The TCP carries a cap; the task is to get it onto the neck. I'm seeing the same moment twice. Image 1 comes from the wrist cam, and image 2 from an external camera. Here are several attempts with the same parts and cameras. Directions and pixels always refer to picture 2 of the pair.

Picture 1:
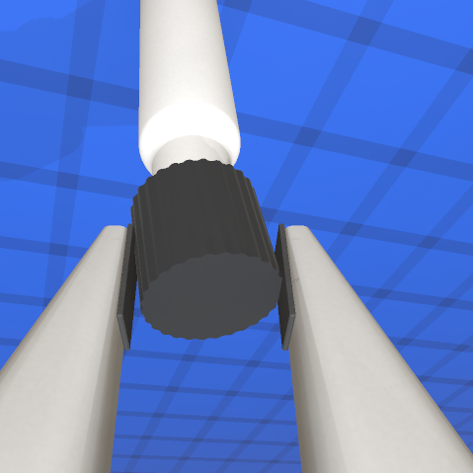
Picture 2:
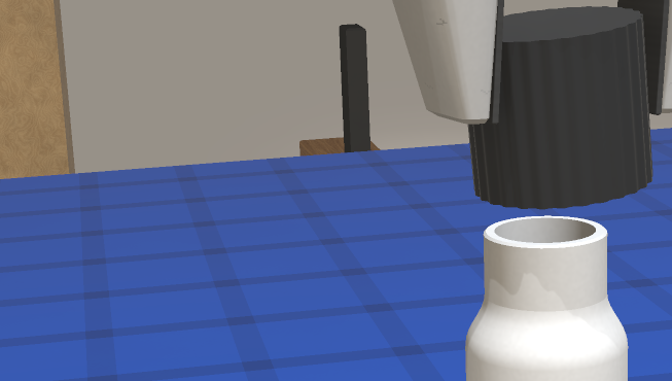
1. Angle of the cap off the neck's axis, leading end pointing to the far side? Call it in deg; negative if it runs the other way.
3
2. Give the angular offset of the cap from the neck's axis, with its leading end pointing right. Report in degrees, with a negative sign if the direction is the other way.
4
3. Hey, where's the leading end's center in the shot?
(562, 183)
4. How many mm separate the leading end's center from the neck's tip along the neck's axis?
8 mm

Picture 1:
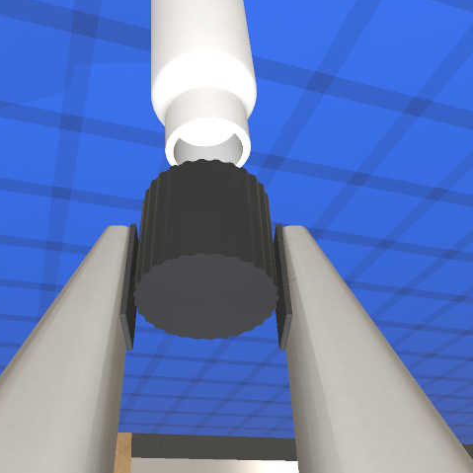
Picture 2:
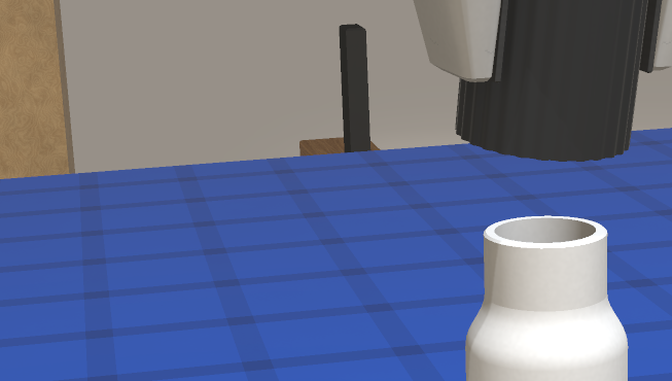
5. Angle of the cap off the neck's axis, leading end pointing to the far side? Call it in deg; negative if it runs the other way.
4
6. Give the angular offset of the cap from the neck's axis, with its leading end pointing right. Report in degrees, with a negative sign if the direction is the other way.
-7
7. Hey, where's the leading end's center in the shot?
(541, 136)
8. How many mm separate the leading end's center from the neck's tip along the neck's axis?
13 mm

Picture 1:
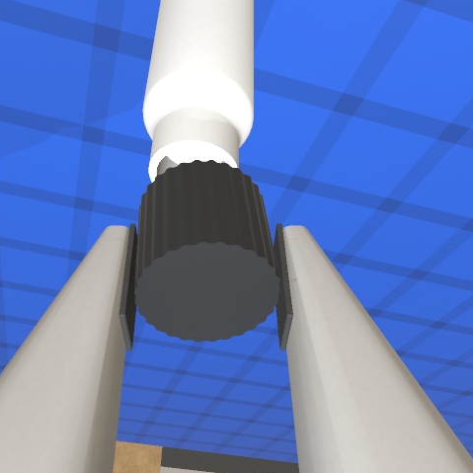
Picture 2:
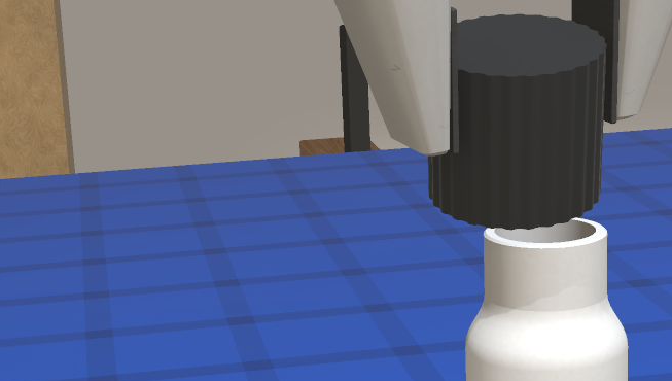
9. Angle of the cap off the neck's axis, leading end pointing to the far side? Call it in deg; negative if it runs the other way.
13
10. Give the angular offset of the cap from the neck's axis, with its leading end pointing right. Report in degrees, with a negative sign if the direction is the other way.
-1
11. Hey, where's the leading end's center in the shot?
(513, 190)
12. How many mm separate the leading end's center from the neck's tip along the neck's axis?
5 mm
